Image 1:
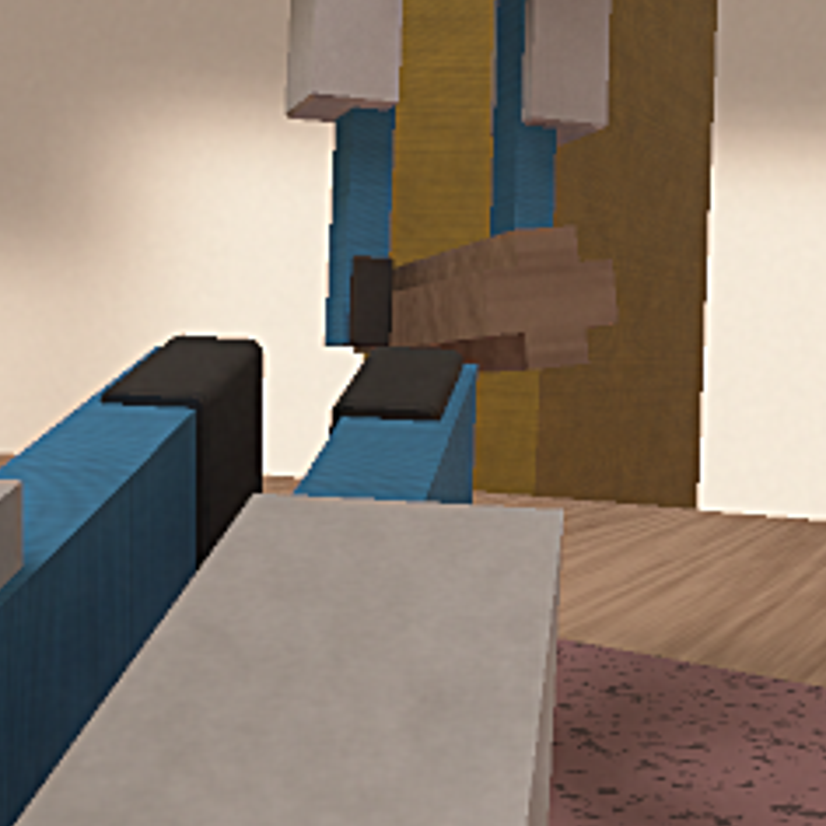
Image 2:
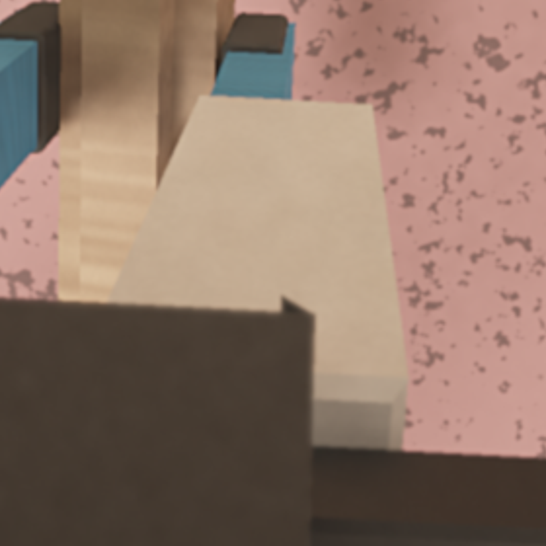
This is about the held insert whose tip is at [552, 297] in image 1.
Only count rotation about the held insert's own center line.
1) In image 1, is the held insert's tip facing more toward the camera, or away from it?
Toward
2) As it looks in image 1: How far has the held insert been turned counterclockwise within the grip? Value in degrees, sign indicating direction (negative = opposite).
+8
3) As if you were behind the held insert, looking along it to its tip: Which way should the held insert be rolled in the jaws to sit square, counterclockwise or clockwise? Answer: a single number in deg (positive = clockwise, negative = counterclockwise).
-8
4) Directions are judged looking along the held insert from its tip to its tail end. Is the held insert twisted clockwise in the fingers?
No
